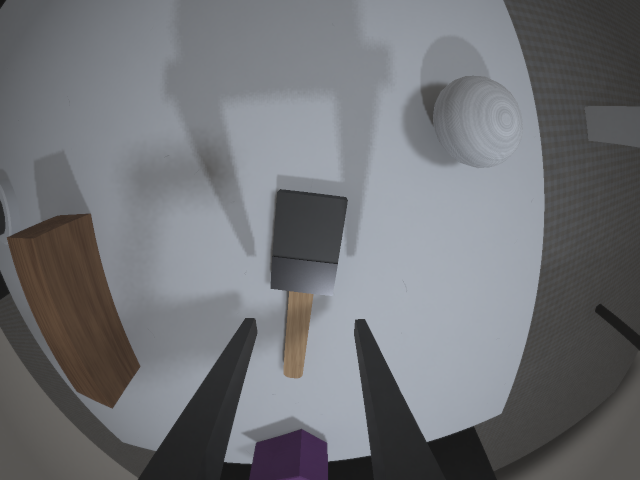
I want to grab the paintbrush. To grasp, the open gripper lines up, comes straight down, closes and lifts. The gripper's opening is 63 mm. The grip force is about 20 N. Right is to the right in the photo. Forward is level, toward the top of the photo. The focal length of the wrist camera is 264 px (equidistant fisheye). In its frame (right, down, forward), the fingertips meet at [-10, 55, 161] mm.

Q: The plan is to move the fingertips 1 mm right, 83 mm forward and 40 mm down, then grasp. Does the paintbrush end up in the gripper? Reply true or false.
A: false

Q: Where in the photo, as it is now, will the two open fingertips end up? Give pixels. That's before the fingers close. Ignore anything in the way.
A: [260, 185] and [355, 184]

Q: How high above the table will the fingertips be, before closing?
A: 6 mm
